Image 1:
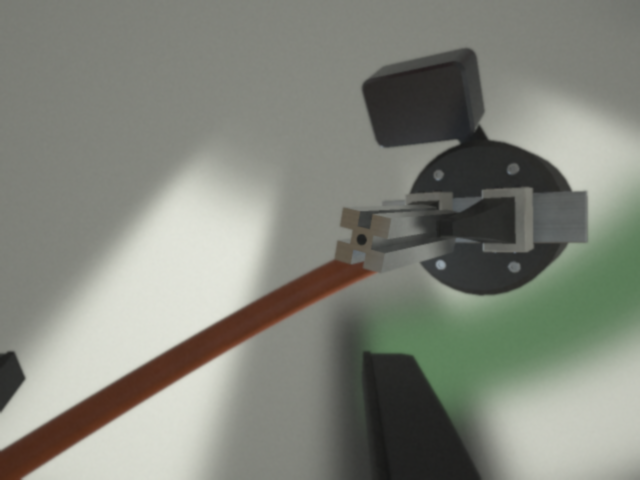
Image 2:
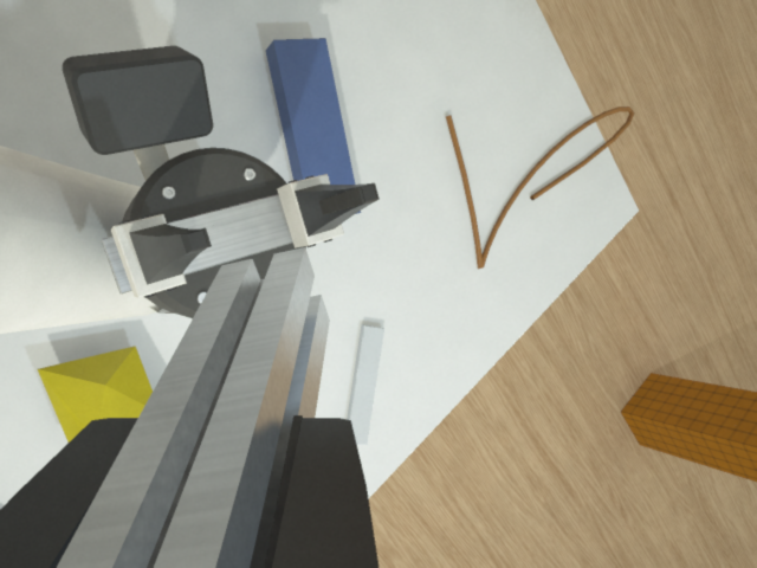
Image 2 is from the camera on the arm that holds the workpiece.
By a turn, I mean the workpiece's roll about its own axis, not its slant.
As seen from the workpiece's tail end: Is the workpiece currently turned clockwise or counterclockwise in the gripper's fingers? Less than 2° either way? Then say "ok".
counterclockwise

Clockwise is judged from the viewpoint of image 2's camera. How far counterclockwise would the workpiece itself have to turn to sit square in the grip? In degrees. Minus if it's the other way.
-14
